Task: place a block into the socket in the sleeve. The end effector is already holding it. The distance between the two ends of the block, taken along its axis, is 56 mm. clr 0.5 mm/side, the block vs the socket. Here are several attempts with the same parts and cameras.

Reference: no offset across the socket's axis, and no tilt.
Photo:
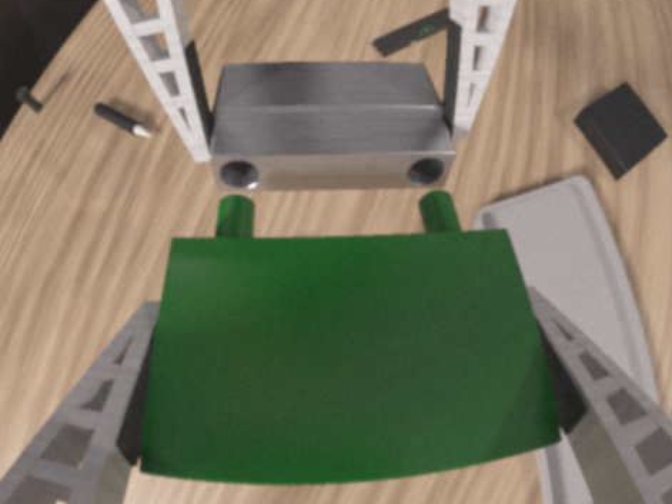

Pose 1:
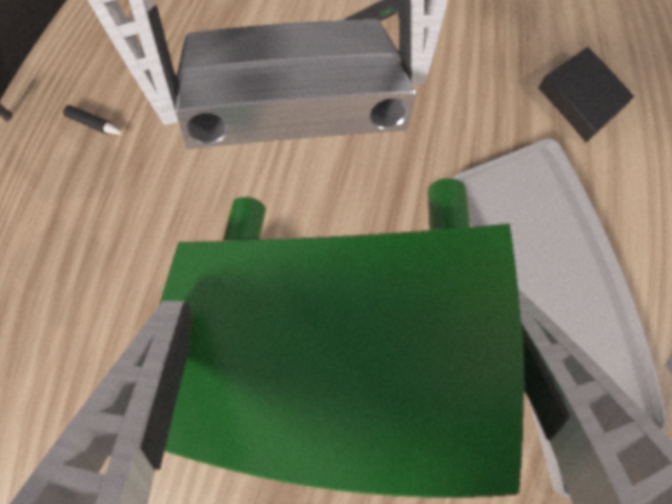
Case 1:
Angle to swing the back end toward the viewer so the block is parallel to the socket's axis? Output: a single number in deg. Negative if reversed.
+2
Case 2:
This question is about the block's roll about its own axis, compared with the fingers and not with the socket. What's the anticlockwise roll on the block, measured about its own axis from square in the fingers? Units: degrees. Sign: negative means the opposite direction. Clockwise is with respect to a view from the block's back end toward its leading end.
+19
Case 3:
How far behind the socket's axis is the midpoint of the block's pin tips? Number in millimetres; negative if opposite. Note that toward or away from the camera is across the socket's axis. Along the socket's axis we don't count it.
+6
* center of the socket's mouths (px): (299, 120)

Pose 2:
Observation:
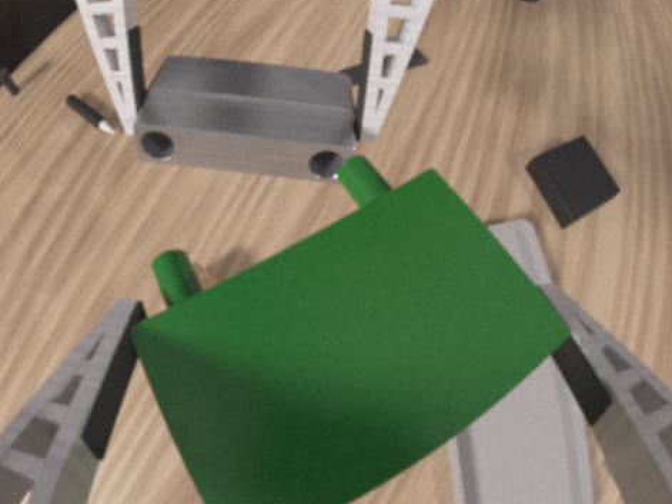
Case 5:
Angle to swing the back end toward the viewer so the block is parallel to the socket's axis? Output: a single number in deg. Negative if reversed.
+1
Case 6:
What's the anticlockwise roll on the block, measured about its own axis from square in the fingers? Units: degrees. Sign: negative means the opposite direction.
+5
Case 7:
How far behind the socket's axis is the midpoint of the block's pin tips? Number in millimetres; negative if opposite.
-4
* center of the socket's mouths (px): (241, 155)

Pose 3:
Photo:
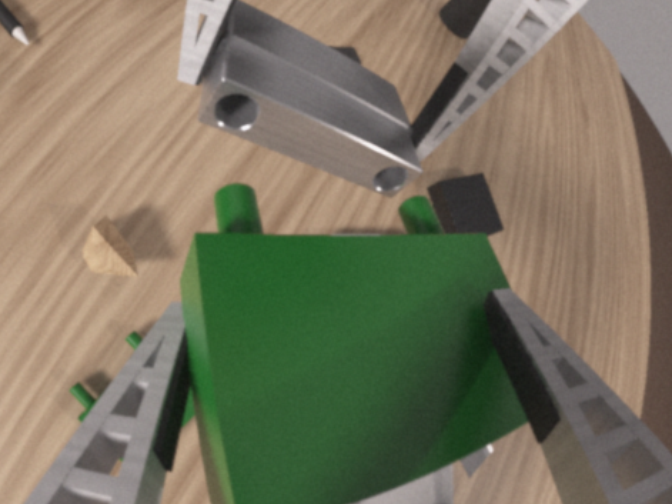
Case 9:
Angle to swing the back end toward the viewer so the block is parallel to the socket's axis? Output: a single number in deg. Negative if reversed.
+4
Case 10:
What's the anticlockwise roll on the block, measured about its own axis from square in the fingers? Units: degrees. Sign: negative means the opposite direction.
-22
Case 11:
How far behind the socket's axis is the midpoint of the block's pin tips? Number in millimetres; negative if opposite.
+3
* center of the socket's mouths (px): (322, 148)

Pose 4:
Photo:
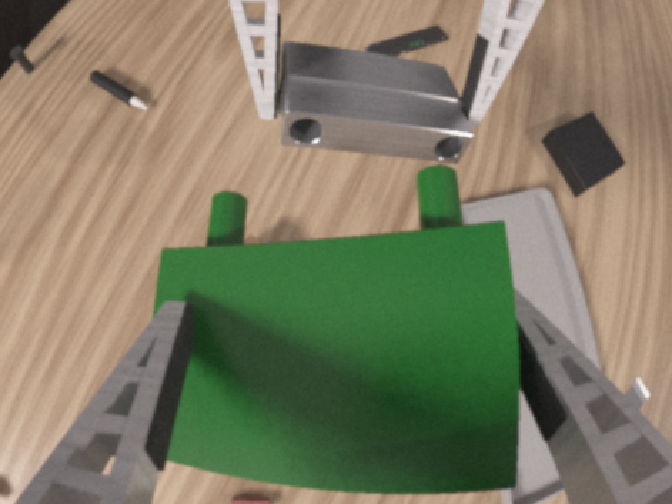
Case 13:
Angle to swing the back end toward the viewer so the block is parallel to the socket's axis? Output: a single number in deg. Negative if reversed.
+14
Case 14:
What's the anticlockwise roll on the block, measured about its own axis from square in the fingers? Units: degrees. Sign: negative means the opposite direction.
+19
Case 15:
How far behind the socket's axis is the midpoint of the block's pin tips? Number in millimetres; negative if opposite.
-20
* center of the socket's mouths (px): (381, 140)
